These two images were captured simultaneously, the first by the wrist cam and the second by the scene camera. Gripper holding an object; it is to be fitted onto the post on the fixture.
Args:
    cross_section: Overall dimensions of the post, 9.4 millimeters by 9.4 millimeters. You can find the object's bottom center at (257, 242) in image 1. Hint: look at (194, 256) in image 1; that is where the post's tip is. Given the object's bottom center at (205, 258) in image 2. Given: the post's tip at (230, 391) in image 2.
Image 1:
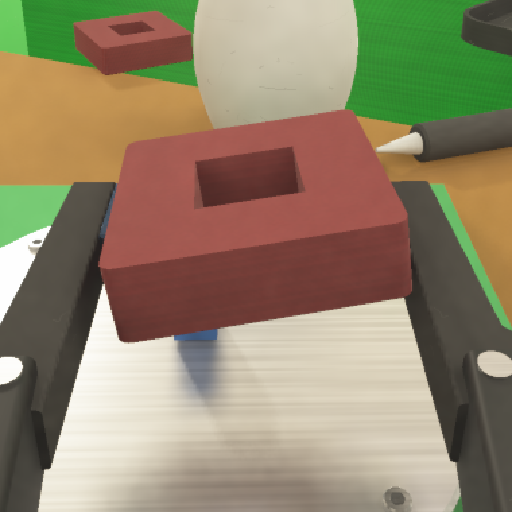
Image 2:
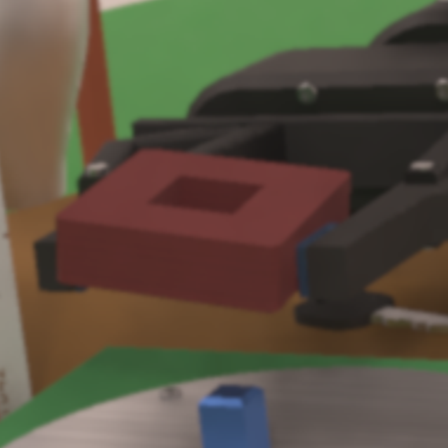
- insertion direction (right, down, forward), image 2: [0.13, 0.94, 0.31]
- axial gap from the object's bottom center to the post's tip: 1.90 cm
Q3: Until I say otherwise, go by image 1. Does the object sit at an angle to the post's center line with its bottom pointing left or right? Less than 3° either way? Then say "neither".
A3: right
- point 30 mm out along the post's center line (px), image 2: (212, 237)
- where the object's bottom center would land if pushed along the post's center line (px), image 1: (257, 326)
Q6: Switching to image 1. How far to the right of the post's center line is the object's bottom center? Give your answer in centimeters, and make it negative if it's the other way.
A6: 1.23
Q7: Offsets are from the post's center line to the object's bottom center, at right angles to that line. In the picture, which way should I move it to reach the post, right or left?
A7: left
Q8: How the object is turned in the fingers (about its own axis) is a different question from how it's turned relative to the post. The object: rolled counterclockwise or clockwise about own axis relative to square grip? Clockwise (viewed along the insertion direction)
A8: counterclockwise
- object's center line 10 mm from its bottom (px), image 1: (249, 192)
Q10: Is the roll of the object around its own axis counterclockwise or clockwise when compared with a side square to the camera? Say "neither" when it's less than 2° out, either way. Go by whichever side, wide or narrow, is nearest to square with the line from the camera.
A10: neither
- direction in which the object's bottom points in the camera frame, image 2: [0.03, 0.91, 0.40]
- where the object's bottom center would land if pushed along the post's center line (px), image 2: (216, 349)
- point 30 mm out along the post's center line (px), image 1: (189, 131)
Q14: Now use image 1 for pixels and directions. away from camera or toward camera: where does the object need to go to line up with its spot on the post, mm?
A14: away from camera, 23.1 mm
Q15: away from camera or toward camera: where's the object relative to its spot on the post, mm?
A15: toward camera, 23.1 mm
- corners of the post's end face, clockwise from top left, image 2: (204, 396), (221, 383), (255, 385), (239, 398)
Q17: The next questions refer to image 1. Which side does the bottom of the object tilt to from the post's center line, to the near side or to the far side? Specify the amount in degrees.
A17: near side, 3°
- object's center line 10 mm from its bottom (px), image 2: (205, 210)
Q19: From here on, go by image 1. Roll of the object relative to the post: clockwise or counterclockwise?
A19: counterclockwise
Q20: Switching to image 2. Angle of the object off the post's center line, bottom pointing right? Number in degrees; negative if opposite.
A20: -6
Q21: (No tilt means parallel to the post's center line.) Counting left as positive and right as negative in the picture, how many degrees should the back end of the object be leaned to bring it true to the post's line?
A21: 6°
